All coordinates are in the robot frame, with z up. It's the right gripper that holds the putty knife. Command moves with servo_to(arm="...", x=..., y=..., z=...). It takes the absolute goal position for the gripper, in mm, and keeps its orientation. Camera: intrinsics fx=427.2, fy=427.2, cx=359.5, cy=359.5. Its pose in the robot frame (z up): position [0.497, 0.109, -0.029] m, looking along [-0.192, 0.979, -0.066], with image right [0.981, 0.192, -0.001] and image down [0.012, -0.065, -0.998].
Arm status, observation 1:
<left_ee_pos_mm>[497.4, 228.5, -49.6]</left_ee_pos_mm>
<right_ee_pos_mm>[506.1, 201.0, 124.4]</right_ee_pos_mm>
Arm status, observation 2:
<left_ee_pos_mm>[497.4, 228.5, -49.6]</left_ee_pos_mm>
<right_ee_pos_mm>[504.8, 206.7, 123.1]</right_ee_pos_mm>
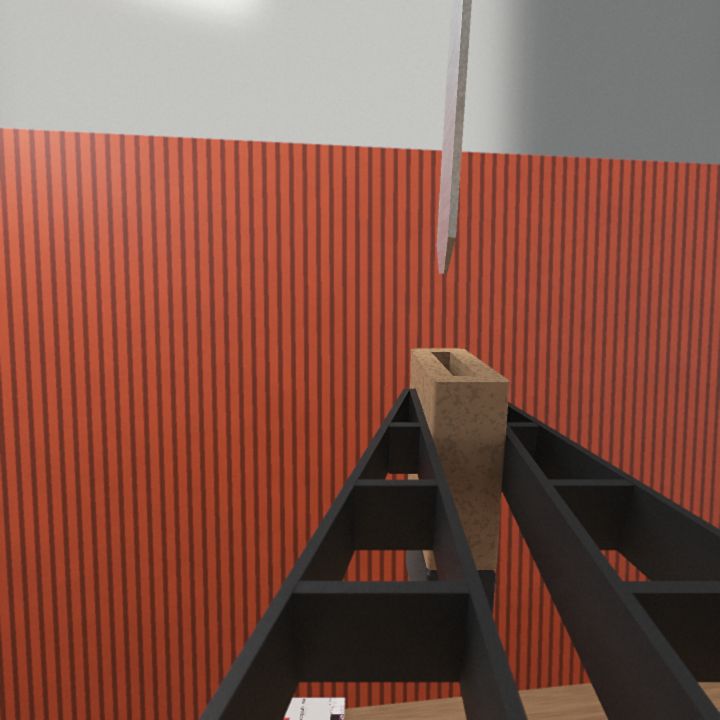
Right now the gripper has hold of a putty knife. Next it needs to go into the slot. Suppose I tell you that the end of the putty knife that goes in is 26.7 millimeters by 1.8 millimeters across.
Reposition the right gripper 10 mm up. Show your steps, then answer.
Now at [504.8, 206.7, 123.1]
Move by [0.0, 0.0, 10.0]
x: 504.8 + 0.0 = 504.8
y: 206.7 + 0.0 = 206.7
z: 123.1 + 10.0 = 133.1
Answer: servo_to(arm="right", x=504.8, y=206.7, z=133.1)
